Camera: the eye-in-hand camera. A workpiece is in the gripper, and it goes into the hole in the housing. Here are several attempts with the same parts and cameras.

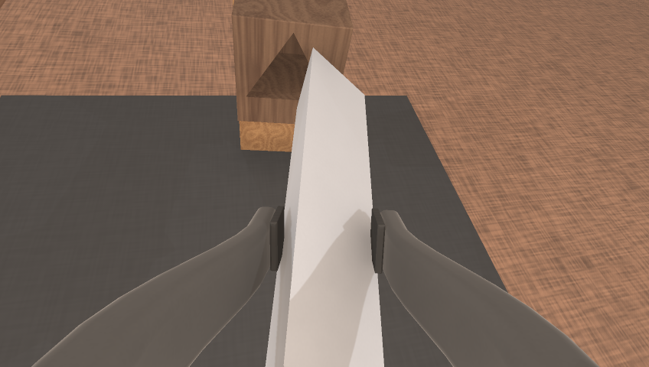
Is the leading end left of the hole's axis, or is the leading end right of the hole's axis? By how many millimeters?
Right, 17 mm
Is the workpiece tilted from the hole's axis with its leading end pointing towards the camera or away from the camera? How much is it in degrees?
Away, 1°
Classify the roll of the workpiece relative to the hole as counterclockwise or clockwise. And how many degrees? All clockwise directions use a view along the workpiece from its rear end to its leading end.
Counterclockwise, 23°
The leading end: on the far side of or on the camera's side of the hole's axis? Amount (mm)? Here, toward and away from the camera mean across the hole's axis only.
Far side, 3 mm
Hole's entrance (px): [289, 79]
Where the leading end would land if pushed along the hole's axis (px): [324, 82]

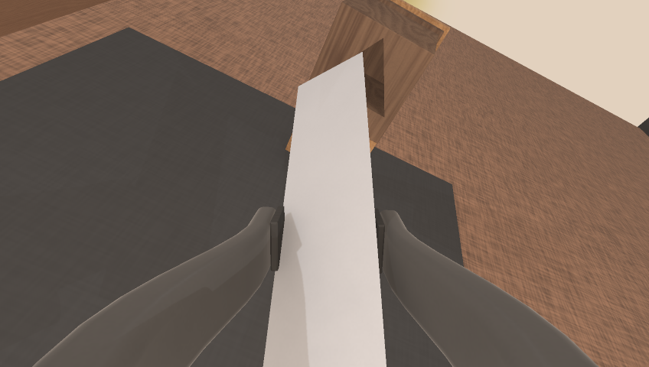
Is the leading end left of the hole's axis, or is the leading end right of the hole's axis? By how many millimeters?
Left, 7 mm
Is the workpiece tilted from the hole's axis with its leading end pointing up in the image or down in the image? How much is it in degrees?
Up, 15°
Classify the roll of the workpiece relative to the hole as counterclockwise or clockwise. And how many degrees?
Clockwise, 6°
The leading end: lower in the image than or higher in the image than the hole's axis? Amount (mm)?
Higher, 3 mm
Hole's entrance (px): [361, 80]
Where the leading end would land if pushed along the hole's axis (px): [348, 73]

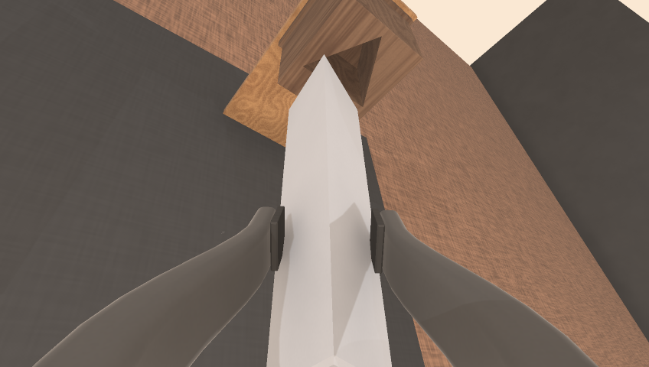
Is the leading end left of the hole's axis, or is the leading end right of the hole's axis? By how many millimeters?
Left, 14 mm
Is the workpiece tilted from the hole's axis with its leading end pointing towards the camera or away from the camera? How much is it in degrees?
0°
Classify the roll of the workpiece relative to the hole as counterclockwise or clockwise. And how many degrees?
Counterclockwise, 37°
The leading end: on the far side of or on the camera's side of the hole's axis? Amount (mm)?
Far side, 1 mm
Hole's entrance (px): [349, 71]
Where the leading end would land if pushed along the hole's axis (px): [323, 76]

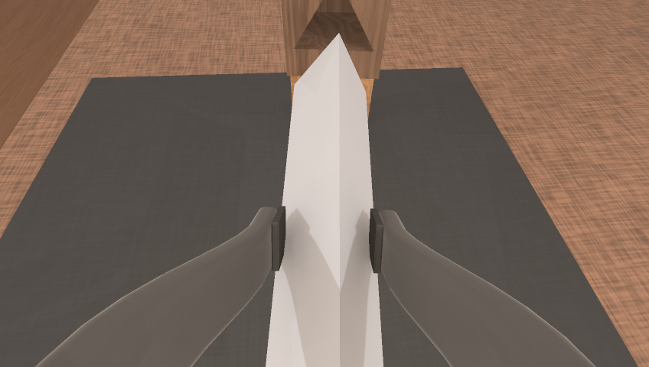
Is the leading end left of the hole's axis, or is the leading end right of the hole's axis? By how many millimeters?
0 mm
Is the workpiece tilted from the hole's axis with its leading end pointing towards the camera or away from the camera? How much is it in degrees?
Towards, 6°
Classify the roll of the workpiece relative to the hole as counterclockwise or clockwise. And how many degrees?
Clockwise, 5°
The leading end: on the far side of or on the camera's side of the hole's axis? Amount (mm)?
Far side, 8 mm
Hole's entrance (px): [334, 27]
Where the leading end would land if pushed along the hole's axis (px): [333, 43]

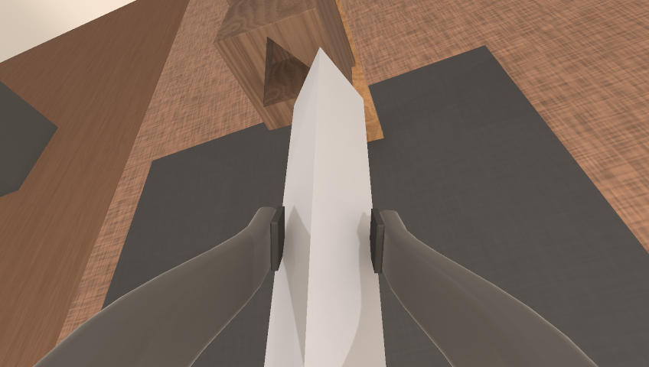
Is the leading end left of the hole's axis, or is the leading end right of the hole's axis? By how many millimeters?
Right, 18 mm
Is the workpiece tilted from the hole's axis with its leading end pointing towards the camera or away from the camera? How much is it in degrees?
0°
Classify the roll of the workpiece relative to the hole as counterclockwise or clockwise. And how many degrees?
Clockwise, 12°
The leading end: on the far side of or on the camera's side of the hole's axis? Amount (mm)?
Camera's side, 4 mm
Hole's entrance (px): [288, 79]
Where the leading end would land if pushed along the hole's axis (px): [326, 76]
